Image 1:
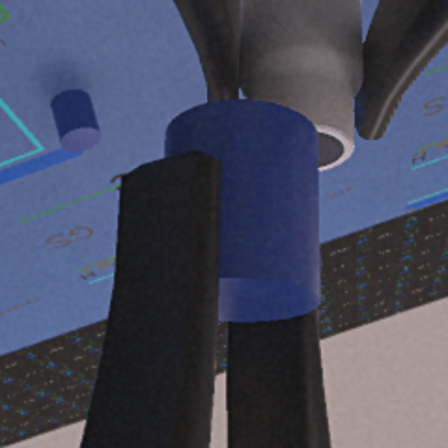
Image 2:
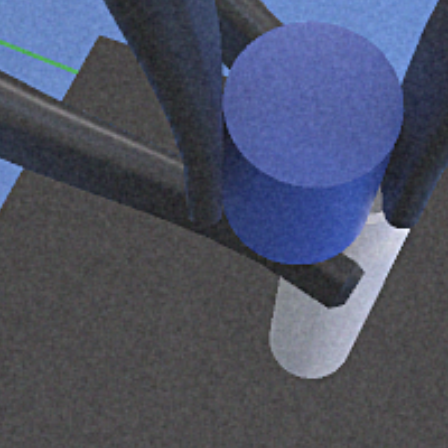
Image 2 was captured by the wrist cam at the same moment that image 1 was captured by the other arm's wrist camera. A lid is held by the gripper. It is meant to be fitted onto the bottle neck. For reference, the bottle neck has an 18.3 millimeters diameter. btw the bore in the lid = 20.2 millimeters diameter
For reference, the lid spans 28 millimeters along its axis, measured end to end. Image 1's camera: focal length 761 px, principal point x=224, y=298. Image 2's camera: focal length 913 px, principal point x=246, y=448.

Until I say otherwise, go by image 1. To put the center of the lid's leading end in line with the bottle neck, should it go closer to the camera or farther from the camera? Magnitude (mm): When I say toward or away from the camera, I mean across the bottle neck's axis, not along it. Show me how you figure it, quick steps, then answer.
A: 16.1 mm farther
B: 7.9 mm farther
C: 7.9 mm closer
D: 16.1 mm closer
Image 1: leading end at x=241, y=137, bottle neck at x=300, y=151
Image 2: leading end at x=296, y=195, bottle neck at x=364, y=173
Let g be the gap along the axis, d the offset away from image 1's camera, and s the offset to the right in image 1
s ≈ -10.1 mm
In image 1 it looks -2.4 mm out along the axis: 0.89 g + 0.45 d + 0.02 s = -2.4
In image 2 it looks -9.7 mm across the axis (right is positive): 0.98 d + 0.19 s = -9.7
Solving: g = 1.5 mm, d = -7.9 mm
Answer: B

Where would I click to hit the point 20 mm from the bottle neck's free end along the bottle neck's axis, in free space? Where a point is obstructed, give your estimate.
x=301, y=260

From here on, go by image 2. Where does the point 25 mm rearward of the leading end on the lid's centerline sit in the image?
x=311, y=114

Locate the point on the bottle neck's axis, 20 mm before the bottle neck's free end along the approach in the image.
x=385, y=109

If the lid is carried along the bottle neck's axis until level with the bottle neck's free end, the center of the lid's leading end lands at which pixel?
x=296, y=199

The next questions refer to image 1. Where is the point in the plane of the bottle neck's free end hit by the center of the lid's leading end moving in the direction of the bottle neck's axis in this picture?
x=241, y=129

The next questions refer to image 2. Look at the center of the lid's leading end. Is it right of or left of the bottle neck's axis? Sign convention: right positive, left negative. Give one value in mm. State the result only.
-10.3

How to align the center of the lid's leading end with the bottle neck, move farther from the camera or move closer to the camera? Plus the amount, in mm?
farther, 7.7 mm

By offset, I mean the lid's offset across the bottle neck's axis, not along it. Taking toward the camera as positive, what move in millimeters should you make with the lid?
-7.7 mm
